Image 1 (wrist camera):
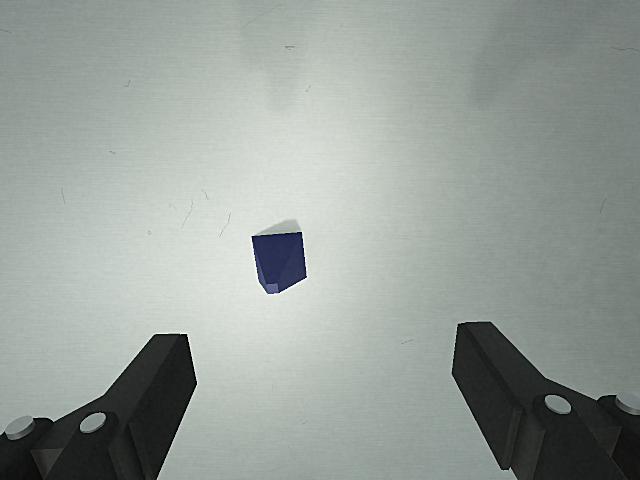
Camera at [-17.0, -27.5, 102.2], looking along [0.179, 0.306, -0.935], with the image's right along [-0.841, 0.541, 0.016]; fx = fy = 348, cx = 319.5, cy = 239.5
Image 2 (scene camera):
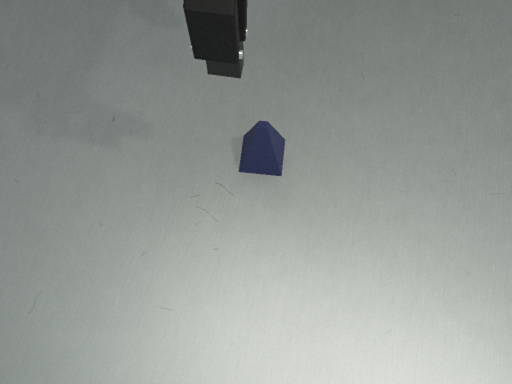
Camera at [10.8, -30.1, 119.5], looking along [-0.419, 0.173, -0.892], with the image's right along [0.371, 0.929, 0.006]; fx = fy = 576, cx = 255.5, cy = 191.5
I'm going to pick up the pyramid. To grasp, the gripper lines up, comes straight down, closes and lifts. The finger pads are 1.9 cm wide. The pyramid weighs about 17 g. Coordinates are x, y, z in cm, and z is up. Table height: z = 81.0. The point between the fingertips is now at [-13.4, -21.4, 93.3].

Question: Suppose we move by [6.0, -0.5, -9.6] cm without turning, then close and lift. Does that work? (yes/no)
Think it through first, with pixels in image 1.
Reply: Open fingertips: [161, 290] and [297, 284]
Their height above the table: 2.7 cm
Way in: clear.
The fingers overlap it by 1.6 cm from their tips.
Width at the pads: 1.5 cm
Once gripped, the pads press on it about 15° from head-on.
Weight: about 17 g
Center of mass: [277, 265], 0.3 cm horizontally from the middle of where it's gripped
The pads can hold that.
Answer: yes

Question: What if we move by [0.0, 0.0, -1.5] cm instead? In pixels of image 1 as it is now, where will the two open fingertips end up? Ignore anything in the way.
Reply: [206, 330] and [437, 321]

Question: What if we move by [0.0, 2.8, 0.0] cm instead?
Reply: [247, 415] and [489, 406]
